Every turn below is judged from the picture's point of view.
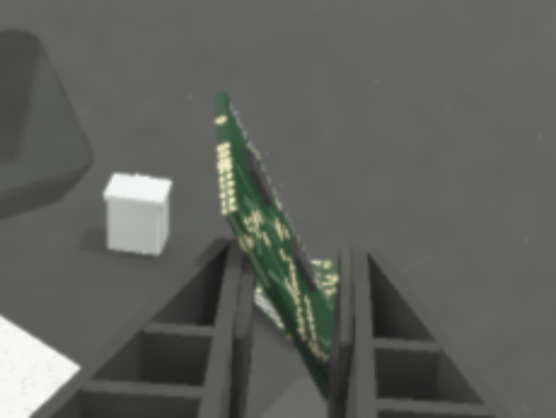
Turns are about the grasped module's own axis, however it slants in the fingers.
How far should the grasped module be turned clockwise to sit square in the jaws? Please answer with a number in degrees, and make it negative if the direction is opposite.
+28.0

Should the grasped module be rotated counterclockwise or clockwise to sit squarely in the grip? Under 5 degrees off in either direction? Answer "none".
Clockwise
